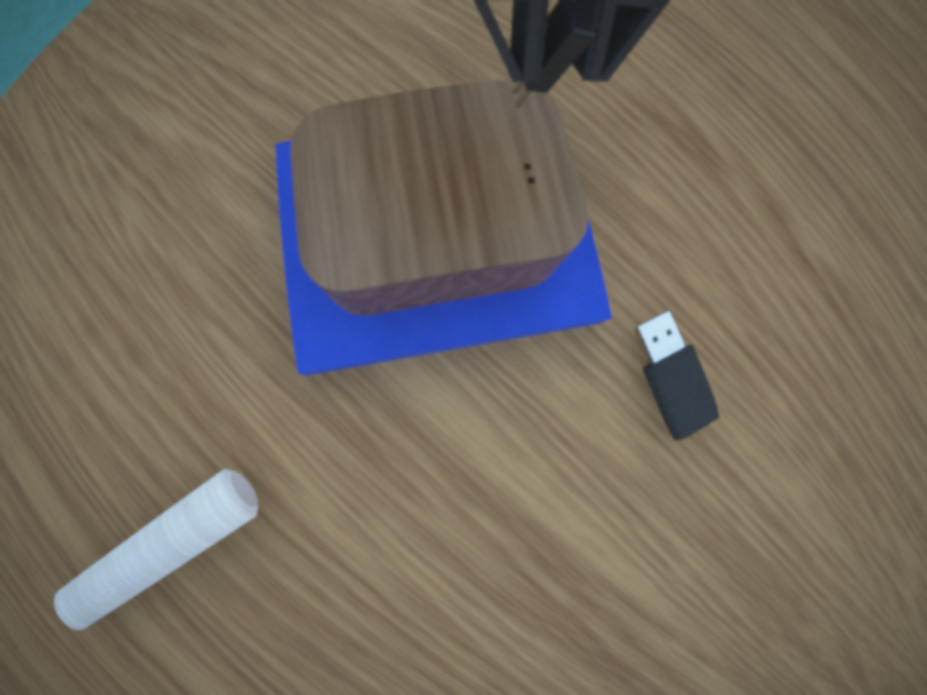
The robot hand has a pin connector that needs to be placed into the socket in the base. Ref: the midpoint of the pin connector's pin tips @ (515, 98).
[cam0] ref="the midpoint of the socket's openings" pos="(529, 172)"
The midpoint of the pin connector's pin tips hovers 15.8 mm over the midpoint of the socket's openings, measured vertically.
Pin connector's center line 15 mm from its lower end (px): (548, 54)
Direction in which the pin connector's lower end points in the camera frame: [-0.32, 0.14, 0.94]
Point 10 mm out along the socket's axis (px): (538, 152)
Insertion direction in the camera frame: [-0.05, 0.11, 0.99]
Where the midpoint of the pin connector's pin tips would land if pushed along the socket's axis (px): (504, 136)
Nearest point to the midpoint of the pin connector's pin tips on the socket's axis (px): (544, 138)
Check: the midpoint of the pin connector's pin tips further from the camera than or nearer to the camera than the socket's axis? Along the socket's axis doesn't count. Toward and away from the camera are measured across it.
Further
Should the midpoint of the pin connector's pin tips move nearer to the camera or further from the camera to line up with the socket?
Nearer
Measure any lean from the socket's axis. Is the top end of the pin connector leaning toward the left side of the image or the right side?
Right side
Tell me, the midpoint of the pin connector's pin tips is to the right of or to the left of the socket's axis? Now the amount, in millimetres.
7.9 mm left
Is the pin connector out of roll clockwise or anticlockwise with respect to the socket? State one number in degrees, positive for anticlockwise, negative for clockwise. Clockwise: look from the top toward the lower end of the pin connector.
-3
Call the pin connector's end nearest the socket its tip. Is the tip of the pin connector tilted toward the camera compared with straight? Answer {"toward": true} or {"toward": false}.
{"toward": true}
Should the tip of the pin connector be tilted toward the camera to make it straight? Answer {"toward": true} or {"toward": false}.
{"toward": false}
